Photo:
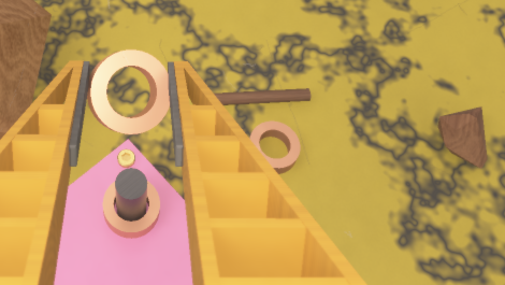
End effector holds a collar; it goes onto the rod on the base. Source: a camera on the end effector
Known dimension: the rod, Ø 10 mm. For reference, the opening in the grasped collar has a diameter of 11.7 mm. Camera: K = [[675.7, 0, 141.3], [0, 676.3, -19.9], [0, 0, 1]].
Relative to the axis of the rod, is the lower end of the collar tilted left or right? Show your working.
Lower end at [126, 91]
10 mm back along its center line: [136, 91]
If it were straight, that would be at [125, 69]
The difference has a component of 10.2 px right
At about 4.54 px/mm, that's 10.2 / 4.54 = 2.2 mm
Its top leans asin(2.2 / 10) = 13° that way, so its lower end points left
So: left
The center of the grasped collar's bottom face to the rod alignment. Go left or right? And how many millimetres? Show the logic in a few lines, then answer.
Lower end at [126, 91], rod at [131, 183]
Gap along the axis ≈ 61.5 mm
Pushed straight on, it lands at [128, 192]
Its miss has a component of 3.3 px left
Scale that way ≈ 3.28 px/mm
Offset = 3.3 / 3.28 = 1.0 mm
So: 1.0 mm right
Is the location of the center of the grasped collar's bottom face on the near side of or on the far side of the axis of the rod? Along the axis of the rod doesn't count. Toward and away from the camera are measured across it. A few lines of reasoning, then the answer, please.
Lower end at [126, 91], rod at [131, 183]
Gap along the axis ≈ 61.5 mm
Pushed straight on, it lands at [128, 192]
Its miss has a component of 9.1 px to the near side
Scale that way ≈ 3.19 px/mm
Offset = 9.1 / 3.19 = 2.9 mm
So: near side
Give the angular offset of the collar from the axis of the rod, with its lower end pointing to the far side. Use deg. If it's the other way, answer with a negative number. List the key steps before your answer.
Lower end at [126, 91]
10 mm back along its center line: [136, 91]
If it were straight, that would be at [125, 69]
The difference has a component of 19.0 px to the near side
At about 3.97 px/mm, that's 19.0 / 3.97 = 4.8 mm
Its top leans asin(4.8 / 10) = 29° that way, so its lower end points to the far side
So: +29
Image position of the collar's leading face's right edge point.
[164, 91]
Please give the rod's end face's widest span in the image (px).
32
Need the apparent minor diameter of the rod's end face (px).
31
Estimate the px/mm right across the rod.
3.3
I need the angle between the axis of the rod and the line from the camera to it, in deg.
22
